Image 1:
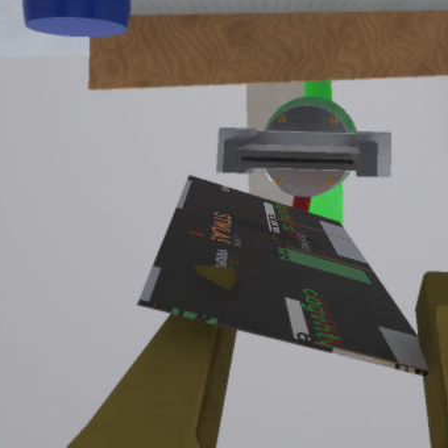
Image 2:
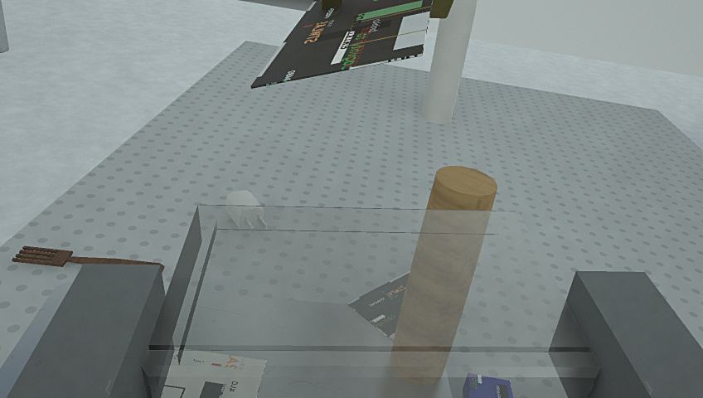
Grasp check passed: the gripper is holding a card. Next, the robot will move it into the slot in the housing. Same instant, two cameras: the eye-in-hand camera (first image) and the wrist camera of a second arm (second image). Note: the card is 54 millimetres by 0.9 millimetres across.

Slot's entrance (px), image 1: [297, 160]
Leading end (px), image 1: [266, 200]
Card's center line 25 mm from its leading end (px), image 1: [272, 223]
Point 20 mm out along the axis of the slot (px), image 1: [293, 165]
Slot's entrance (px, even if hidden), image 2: [359, 225]
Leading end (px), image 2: [332, 72]
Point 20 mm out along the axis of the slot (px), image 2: [354, 174]
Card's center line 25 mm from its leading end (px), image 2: [347, 41]
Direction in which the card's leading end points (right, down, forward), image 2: [-0.18, 0.59, -0.79]
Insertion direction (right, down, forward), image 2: [0.04, 0.53, -0.84]
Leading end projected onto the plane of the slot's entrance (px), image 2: [336, 197]
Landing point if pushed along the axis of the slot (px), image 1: [286, 173]

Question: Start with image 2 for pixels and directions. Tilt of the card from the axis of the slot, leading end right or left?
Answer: Left

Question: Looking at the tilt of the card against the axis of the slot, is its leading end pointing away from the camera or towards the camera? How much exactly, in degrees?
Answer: Away, 4°

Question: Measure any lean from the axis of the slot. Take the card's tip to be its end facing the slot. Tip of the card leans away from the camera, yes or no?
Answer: Yes

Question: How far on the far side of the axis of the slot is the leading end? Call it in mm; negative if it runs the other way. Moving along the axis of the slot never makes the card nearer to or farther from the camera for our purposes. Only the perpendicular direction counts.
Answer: -7

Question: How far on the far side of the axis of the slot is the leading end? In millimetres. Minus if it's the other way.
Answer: -7

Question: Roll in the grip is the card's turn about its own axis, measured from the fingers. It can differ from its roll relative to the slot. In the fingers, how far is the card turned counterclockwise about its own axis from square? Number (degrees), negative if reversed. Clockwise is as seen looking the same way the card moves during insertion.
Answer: -19

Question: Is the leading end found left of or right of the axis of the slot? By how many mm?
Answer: Left, 4 mm

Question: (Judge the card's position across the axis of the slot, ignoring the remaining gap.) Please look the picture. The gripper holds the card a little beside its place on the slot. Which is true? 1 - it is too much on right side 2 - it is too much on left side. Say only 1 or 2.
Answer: 2

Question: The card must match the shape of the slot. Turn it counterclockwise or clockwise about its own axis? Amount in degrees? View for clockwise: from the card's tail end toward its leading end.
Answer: Counterclockwise, 18°

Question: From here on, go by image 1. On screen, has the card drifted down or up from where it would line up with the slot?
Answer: Down
